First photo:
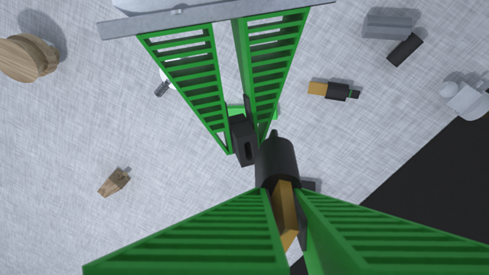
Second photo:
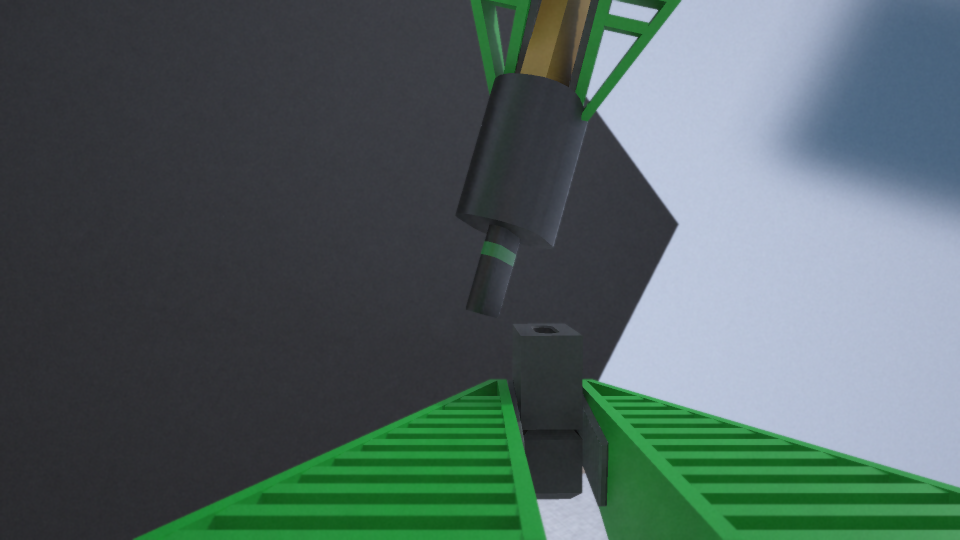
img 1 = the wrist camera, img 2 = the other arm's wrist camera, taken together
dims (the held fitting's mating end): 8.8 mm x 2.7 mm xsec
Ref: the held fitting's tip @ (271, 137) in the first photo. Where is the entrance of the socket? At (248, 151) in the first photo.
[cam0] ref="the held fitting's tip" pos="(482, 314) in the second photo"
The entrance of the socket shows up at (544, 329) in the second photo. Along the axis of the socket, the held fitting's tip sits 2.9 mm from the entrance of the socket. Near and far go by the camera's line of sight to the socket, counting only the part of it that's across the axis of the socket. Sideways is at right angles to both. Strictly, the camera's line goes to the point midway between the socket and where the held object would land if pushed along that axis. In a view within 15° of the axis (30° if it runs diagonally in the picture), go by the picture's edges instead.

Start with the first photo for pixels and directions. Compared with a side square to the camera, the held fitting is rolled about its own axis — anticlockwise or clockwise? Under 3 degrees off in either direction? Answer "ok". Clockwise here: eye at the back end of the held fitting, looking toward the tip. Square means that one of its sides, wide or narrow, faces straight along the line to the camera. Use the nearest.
clockwise
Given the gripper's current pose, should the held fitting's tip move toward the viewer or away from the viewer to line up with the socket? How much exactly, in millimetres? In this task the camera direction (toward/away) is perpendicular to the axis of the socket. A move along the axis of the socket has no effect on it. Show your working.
The first photo: tip at (271, 137), socket at (248, 151)
The second photo: tip at (482, 314), socket at (544, 329)
Let g be the gap along the axis, d the offset away from the first photo's camera, and s the offset to the right in the first photo
s ≈ 11.1 mm
In the first photo it looks -0.5 mm out along the axis: 0.56 g + 0.83 d - 0.07 s = -0.5
In the second photo it looks 2.1 mm out along the axis: 0.99 g + 0.11 d - 0.06 s = 2.1
Solving: g = 3.0 mm, d = -1.7 mm
Answer: 1.7 mm away
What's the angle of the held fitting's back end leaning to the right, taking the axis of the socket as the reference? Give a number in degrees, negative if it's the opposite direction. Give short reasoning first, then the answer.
Tip at (271, 137)
50 mm back along its center line: (283, 241)
If it were straight, that would be at (334, 222)
The difference has a component of 53.5 px to the left
At about 3.72 px/mm, that's 53.5 / 3.72 = 14.4 mm
Its back end leans asin(14.4 / 50) = 17° that way, so its tip points to the right
Answer: -17
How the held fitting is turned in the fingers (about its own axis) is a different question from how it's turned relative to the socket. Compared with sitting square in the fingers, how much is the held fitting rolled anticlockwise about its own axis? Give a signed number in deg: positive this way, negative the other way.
-16
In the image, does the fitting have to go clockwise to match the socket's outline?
No.
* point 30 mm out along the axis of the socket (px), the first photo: (272, 194)
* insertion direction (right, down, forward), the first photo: [-0.25, -0.45, 0.86]
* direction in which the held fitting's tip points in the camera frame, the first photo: [0.01, -0.57, 0.82]
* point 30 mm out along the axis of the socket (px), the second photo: (544, 134)
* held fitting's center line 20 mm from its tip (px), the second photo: (519, 182)
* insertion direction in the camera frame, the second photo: [0.00, 1.00, 0.02]
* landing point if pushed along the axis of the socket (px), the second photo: (482, 334)
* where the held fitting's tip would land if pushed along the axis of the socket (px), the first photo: (269, 134)
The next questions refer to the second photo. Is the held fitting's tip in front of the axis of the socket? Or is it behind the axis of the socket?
in front
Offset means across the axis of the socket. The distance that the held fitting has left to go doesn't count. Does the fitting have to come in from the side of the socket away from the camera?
No
